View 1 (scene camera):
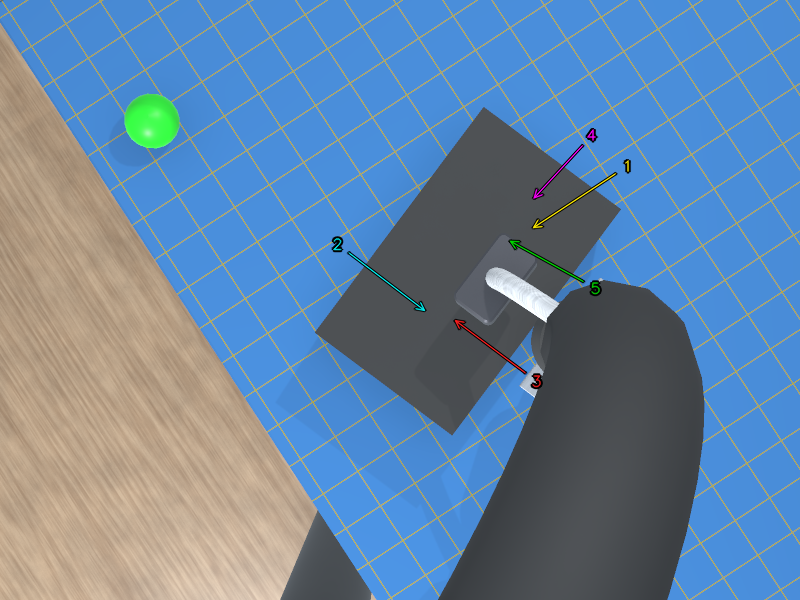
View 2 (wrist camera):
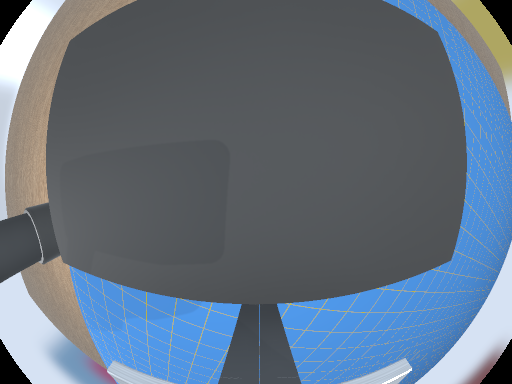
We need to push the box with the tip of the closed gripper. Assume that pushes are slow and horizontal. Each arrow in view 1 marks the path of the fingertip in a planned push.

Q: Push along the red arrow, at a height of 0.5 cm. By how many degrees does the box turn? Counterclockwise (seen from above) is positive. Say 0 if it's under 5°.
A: -15
